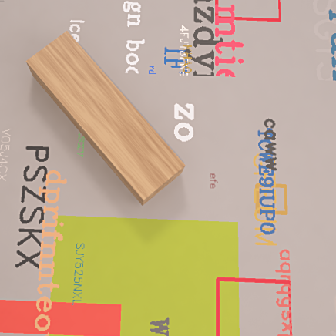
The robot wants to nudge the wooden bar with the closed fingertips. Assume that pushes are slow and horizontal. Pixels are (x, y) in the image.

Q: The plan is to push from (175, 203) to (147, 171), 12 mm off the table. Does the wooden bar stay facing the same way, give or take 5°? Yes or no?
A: Yes
